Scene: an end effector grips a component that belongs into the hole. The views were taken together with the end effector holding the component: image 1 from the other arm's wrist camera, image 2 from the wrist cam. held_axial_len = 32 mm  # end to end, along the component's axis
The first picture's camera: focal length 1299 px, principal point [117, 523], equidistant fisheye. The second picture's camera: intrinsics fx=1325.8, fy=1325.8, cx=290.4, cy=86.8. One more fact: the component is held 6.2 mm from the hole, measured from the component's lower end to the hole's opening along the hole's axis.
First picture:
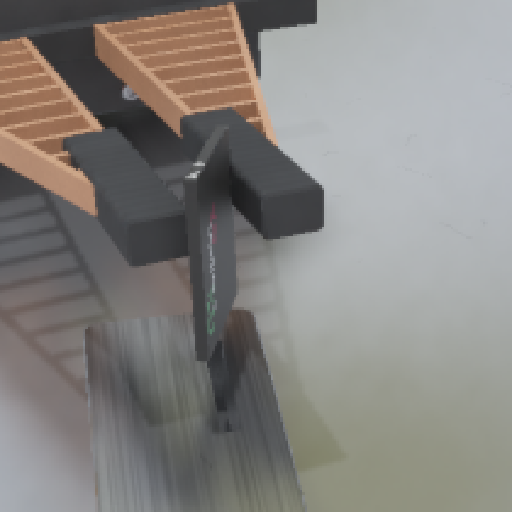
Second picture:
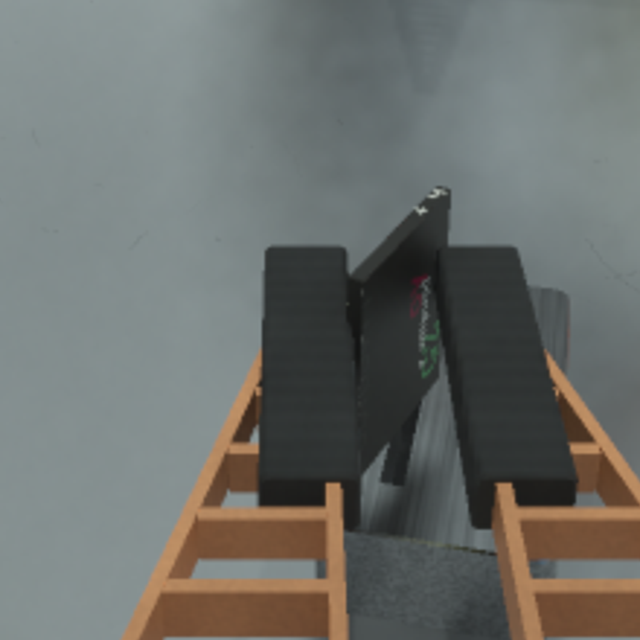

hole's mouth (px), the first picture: [221, 384]
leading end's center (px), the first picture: [218, 326]
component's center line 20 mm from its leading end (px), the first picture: [211, 219]
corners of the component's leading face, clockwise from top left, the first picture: [226, 292], [237, 293], [209, 362], [196, 361]
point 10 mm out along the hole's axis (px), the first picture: [219, 335]
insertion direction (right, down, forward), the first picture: [0.09, 0.73, 0.68]
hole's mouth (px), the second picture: [404, 428]
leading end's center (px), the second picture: [393, 426]
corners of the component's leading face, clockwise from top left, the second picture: [425, 374], [438, 379], [356, 484], [342, 478]
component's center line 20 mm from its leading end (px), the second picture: [398, 307]
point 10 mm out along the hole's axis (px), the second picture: [407, 369]
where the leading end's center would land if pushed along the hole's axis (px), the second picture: [390, 463]
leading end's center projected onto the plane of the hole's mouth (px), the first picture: [219, 355]
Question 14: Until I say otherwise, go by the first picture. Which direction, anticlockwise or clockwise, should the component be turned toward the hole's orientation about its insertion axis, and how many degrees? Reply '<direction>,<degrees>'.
anticlockwise,19
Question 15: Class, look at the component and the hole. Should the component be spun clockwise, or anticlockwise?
anticlockwise
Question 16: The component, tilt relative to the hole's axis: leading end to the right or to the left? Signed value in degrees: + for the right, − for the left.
1
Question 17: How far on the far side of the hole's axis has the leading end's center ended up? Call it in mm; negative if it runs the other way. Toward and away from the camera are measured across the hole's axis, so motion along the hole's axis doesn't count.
8
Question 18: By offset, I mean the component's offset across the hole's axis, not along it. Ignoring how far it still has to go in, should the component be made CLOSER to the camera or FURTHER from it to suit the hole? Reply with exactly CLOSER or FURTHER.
CLOSER
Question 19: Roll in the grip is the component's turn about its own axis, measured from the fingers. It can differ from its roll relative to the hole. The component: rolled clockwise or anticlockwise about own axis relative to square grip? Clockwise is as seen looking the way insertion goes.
clockwise
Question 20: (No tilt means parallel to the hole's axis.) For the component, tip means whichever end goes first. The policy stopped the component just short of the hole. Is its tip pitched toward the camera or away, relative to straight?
Its tip is pitched toward the camera.
